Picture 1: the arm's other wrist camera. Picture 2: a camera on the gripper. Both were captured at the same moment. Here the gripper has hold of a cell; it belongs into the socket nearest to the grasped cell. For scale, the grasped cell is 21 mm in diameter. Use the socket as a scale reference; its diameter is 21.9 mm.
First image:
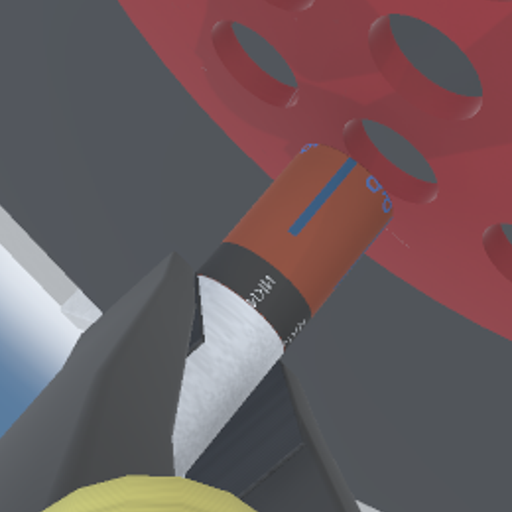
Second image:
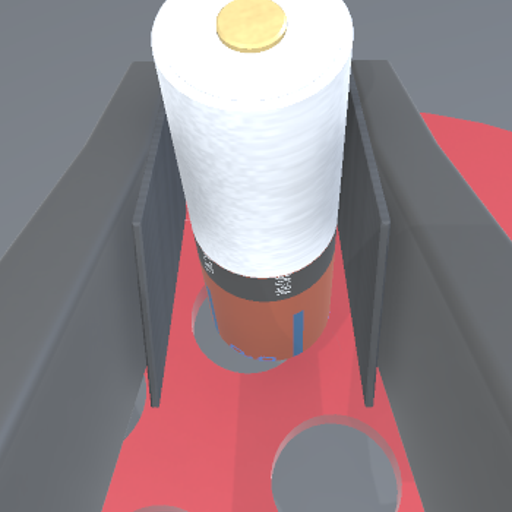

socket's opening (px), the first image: [389, 162]
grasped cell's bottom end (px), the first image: [347, 183]
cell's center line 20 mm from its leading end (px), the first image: [280, 262]
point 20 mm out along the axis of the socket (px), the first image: [324, 237]
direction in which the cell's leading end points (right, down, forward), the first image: [0.63, -0.74, 0.24]
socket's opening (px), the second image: [249, 316]
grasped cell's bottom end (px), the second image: [270, 304]
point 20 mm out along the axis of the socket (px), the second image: [245, 269]
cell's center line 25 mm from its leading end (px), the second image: [265, 236]
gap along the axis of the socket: 10.4 mm
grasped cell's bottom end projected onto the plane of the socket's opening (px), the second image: [270, 327]
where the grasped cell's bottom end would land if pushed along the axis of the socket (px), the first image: [381, 144]

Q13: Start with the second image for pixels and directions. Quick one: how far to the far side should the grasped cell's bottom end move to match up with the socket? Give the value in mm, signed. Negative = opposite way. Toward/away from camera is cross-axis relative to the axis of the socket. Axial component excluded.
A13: 2.2

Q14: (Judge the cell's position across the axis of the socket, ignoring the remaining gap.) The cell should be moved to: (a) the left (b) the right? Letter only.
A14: a

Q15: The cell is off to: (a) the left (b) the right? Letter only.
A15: b

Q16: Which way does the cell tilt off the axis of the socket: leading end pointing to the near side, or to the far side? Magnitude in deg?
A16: 0 deg

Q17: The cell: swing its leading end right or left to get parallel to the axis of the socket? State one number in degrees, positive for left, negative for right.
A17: 1

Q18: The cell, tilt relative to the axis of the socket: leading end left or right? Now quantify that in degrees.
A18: right, 1 deg

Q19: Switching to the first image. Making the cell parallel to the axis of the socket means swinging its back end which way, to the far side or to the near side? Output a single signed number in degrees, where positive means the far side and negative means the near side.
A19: 0

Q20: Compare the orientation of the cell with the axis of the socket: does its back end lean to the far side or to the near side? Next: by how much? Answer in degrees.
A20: 0 deg
